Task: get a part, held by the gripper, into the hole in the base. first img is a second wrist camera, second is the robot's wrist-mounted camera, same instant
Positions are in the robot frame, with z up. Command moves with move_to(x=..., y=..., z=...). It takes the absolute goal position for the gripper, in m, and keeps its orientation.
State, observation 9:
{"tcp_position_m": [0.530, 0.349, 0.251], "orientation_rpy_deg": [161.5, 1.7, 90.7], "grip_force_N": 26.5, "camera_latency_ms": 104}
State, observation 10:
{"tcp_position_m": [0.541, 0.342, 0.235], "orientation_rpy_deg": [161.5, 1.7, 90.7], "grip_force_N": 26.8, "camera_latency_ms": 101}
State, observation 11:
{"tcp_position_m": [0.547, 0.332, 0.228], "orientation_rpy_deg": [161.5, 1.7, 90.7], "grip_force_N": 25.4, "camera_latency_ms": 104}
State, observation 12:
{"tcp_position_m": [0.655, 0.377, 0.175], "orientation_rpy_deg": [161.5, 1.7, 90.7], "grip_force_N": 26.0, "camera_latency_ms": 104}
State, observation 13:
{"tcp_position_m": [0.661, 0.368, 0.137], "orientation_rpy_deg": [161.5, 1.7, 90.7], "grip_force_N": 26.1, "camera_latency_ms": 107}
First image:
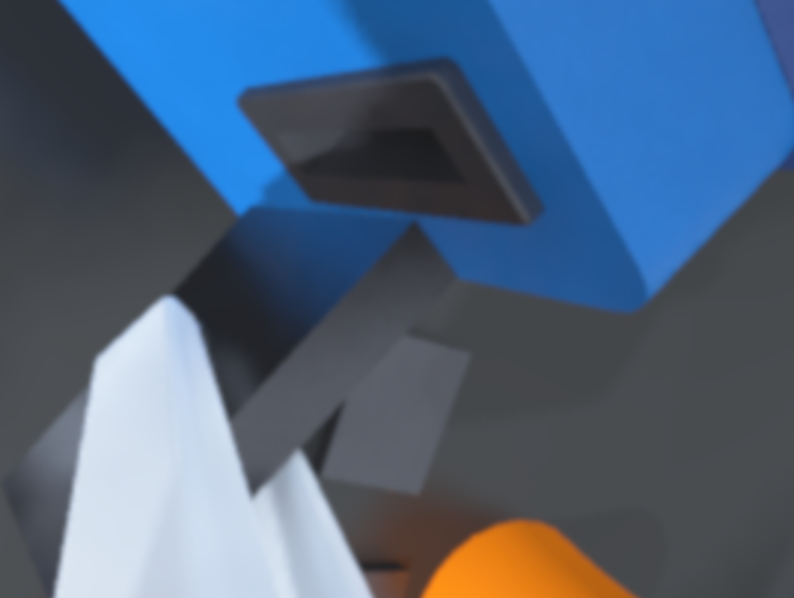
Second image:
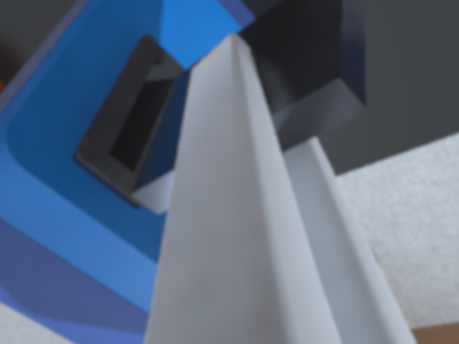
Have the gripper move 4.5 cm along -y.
move_to(x=0.661, y=0.323, z=0.137)
